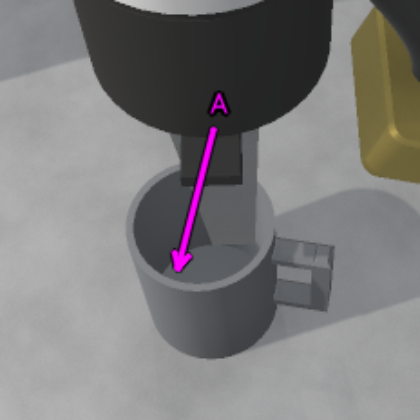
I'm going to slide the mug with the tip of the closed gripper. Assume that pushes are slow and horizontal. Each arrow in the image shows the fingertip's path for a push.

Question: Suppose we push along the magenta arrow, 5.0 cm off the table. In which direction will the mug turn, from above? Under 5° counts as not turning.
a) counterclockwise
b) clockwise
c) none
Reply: a
